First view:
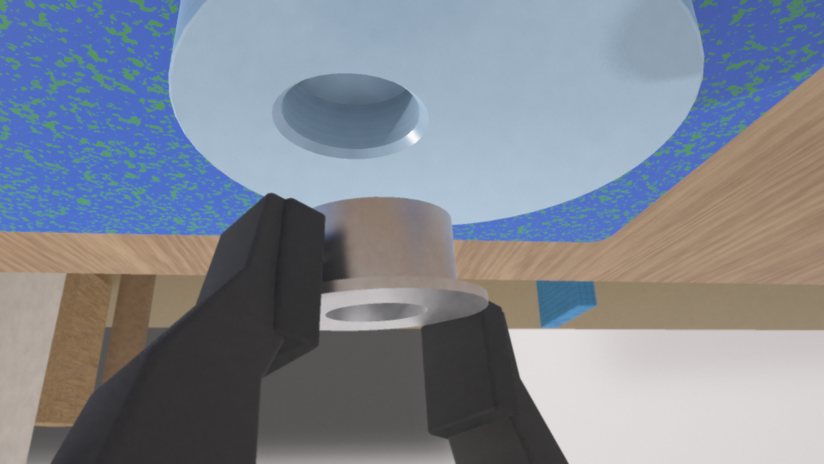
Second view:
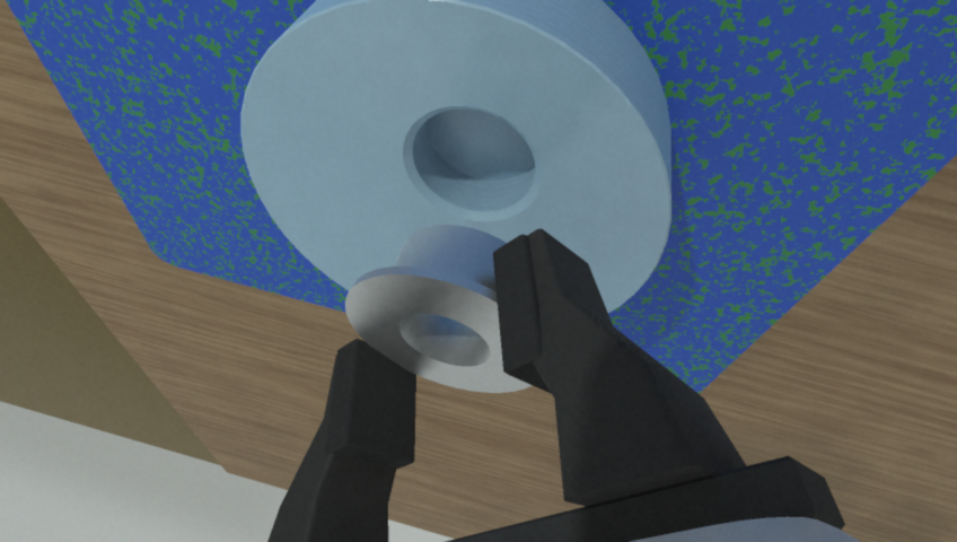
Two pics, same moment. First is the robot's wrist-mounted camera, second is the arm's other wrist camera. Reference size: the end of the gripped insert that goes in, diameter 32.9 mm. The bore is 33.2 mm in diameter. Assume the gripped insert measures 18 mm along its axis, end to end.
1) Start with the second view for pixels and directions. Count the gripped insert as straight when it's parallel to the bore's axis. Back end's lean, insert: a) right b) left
b
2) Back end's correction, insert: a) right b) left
a
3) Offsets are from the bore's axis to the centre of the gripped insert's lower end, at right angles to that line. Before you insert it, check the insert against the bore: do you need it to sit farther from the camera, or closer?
Closer
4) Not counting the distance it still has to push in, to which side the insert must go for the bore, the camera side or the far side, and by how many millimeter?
To the camera side, 4.1 mm.
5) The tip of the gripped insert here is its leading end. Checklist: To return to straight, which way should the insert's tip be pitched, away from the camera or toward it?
The tip should be pitched 3.1° away from the camera.
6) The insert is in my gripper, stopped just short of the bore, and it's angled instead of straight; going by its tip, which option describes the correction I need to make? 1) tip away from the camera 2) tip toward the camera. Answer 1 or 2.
1
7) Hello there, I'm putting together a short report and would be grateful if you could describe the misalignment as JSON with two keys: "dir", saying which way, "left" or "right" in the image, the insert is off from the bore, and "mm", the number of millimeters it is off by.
{"dir": "right", "mm": 7.9}
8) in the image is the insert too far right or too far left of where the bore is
too far right
